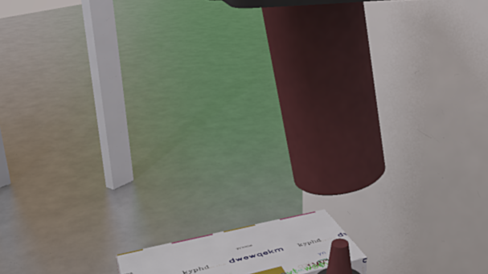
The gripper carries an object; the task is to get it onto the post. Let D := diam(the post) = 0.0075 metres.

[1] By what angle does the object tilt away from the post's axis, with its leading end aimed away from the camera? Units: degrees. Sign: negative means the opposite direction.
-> -1

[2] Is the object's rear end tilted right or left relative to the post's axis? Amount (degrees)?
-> 9 degrees left

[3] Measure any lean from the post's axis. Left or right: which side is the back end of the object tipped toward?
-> Left

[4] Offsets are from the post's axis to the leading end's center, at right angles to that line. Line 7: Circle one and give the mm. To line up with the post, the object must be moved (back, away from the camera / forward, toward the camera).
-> Back, away from the camera, 1.7 mm

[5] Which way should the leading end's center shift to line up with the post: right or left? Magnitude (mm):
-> 0.2 mm right

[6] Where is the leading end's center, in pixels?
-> (340,174)

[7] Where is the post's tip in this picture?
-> (340,243)

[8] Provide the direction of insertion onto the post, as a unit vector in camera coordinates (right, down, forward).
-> [-0.03, 0.94, 0.35]

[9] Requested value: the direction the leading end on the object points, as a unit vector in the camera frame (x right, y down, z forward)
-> [0.14, 0.93, 0.33]

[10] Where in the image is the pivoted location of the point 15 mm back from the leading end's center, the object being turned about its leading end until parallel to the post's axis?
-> (342,54)

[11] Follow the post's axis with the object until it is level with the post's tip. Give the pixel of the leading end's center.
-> (338,250)

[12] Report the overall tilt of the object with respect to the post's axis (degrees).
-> 10
